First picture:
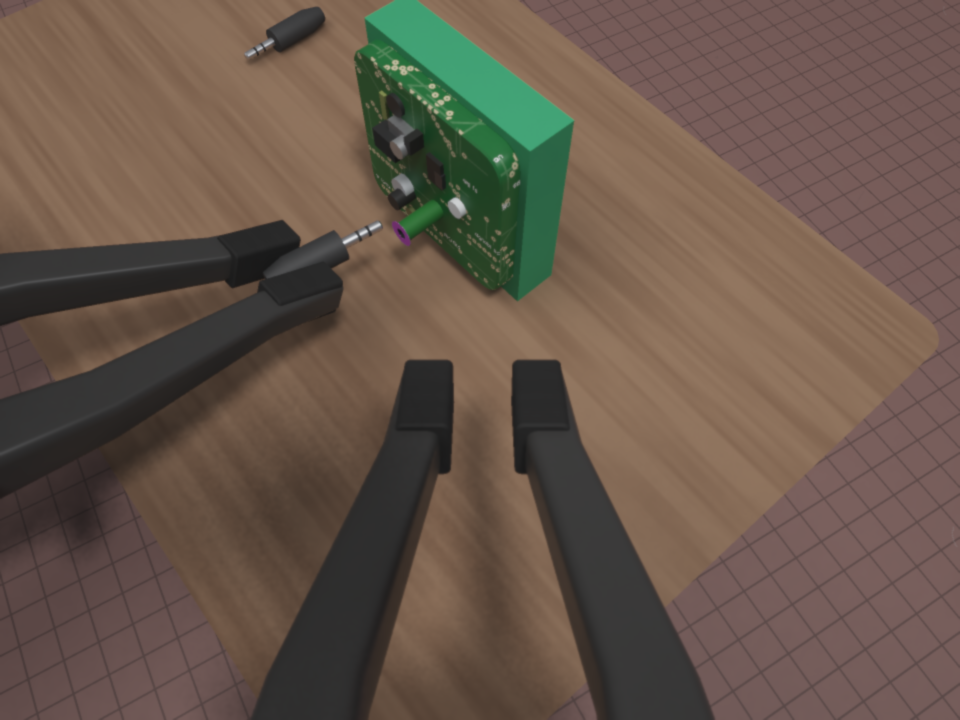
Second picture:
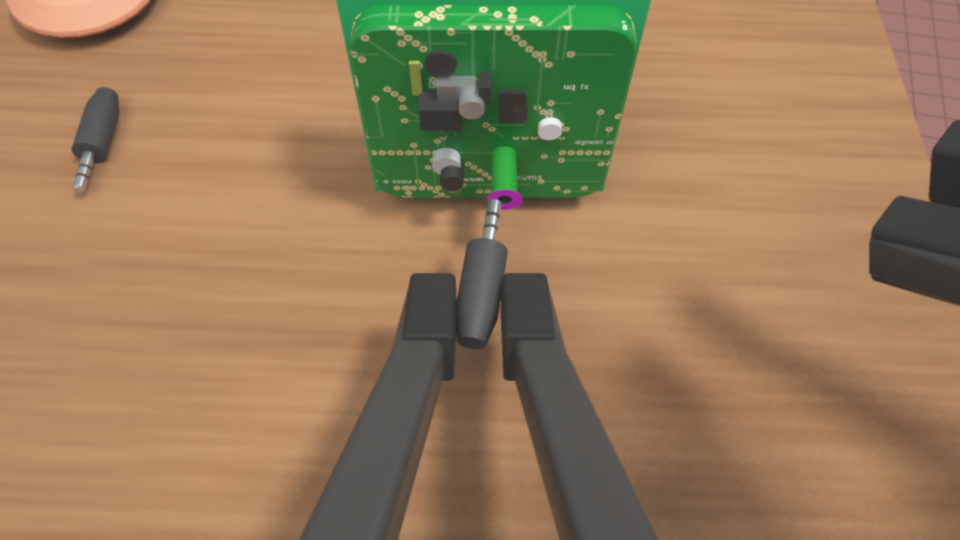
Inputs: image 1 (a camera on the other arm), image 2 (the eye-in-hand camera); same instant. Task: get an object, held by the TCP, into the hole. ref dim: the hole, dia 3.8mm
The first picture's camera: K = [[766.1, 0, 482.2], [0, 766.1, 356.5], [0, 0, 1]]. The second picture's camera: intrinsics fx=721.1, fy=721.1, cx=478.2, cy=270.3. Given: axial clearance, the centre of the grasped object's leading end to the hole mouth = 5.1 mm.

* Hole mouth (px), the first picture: [401, 233]
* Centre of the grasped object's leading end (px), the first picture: [380, 224]
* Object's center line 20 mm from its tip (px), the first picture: [323, 253]
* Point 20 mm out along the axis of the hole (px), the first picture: [351, 268]
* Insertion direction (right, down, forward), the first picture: [0.74, -0.59, 0.32]
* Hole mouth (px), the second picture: [504, 199]
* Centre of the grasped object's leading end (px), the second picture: [494, 201]
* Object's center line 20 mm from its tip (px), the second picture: [483, 270]
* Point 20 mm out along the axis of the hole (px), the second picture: [506, 266]
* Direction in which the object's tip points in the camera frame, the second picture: [0.14, -0.86, 0.49]
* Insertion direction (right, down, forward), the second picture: [0.00, -0.87, 0.50]
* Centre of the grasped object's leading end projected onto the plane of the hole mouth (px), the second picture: [494, 185]
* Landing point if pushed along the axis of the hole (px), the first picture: [393, 215]
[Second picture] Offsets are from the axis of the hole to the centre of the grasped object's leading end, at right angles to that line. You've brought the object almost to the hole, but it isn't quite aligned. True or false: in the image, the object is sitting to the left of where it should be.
True
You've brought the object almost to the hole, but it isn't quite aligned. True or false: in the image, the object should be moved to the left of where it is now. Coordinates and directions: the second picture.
False
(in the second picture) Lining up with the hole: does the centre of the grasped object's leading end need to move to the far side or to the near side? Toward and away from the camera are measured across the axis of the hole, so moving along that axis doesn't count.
Far side
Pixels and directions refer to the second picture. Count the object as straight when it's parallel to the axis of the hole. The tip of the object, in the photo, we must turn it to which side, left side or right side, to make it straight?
left
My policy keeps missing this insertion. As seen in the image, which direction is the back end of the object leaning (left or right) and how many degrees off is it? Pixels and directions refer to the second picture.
Left, 8 degrees
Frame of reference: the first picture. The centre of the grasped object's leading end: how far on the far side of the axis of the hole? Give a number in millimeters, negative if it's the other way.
-4
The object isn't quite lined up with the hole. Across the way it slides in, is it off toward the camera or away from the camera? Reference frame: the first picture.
toward
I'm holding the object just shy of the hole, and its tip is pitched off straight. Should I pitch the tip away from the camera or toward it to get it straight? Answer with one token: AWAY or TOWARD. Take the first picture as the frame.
AWAY
